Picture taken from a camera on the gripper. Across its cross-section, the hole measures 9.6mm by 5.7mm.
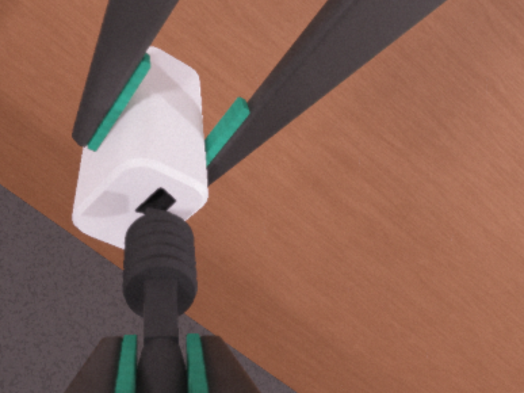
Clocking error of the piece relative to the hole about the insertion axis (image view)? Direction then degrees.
CCW 35.2 deg
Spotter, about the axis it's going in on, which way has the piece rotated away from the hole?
Counterclockwise
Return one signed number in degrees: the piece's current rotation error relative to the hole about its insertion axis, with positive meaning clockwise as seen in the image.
-35.2
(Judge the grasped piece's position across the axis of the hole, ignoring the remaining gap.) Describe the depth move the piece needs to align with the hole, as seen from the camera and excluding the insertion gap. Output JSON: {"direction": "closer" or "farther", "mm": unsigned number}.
{"direction": "closer", "mm": 1.4}
